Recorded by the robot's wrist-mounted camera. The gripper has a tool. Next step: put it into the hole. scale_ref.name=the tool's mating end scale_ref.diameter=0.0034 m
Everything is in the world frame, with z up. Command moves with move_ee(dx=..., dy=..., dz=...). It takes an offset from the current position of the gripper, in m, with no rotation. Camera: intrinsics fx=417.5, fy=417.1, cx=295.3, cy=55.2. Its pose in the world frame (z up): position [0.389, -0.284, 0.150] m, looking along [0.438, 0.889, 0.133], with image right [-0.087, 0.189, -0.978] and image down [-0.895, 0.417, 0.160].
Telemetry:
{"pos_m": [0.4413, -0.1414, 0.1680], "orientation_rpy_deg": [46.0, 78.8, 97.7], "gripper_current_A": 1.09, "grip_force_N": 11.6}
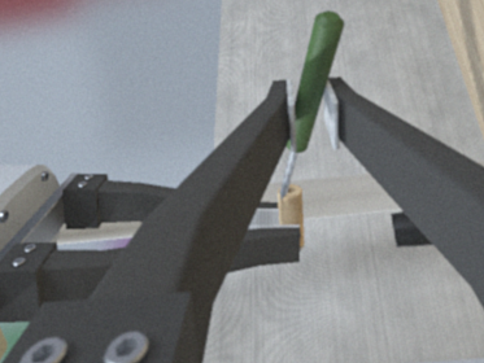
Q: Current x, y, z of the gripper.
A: [0.4413, -0.1414, 0.1680]

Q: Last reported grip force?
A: 11.6 N
